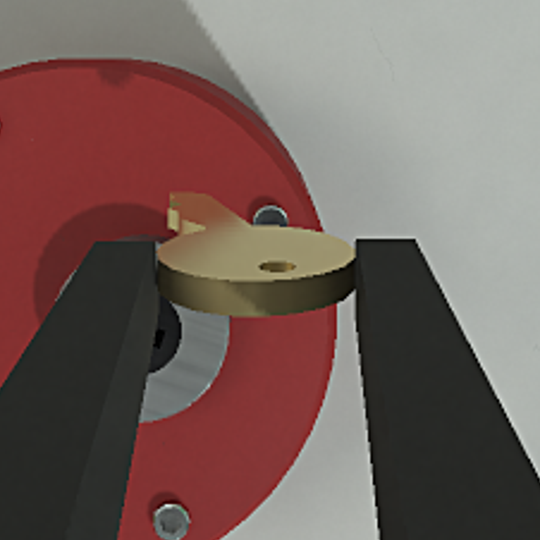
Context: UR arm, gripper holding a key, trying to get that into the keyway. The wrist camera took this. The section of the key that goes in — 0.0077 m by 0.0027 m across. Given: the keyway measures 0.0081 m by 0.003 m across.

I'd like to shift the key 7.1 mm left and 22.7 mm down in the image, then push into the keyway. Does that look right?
Not yet. Swing the key's rear end 19.7 degrees left and 3.8 degrees up in the image, pivoting on its leading end. Roll it 19.1 degrees clockwise, as seen from its rear end. Then make that move, and push it straight in.
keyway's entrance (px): (139, 332)
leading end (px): (177, 201)
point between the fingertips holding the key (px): (256, 272)
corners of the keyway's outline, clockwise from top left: (118, 315), (166, 331), (159, 349), (112, 333)
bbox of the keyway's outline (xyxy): [112, 315, 166, 349]
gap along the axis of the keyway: 12.1 mm
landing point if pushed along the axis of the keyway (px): (184, 189)
